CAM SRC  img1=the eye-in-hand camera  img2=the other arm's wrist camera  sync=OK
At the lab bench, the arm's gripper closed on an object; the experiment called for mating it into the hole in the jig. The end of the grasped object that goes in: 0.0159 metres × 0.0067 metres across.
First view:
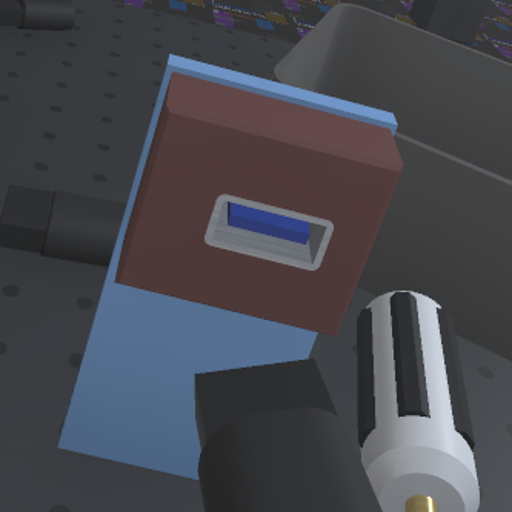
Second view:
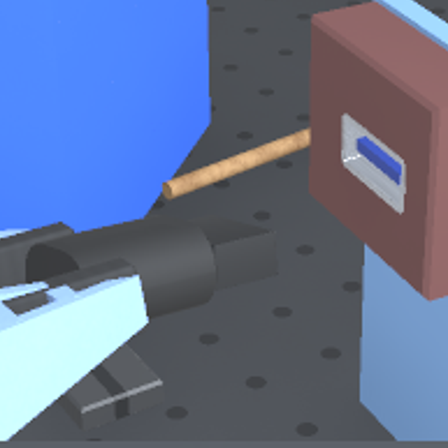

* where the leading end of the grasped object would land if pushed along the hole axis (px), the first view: [251, 277]
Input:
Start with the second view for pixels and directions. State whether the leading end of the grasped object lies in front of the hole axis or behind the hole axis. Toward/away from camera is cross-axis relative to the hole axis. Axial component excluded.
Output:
behind
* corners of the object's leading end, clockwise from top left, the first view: [194, 372], [313, 356], [313, 400], [195, 417]
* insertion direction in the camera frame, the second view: [0.87, -0.25, 0.42]
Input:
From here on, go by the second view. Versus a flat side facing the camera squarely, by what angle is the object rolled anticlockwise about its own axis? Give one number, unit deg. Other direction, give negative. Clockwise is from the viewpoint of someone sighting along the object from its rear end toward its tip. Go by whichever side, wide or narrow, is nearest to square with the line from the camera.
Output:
-18
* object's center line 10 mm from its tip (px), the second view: [189, 257]
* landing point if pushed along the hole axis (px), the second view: [370, 209]
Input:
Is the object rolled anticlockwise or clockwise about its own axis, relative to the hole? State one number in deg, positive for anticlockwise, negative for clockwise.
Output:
16
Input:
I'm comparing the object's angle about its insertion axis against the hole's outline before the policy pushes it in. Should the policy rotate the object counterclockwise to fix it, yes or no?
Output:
No.
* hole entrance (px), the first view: [268, 232]
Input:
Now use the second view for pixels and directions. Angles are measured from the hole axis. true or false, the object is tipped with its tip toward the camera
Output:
false
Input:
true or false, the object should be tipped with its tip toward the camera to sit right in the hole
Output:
true
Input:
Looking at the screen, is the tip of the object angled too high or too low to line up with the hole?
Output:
Too low
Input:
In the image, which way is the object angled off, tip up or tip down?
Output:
Tip down
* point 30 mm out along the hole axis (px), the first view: [278, 387]
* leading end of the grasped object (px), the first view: [254, 386]
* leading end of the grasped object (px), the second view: [245, 243]
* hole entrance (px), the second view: [372, 162]
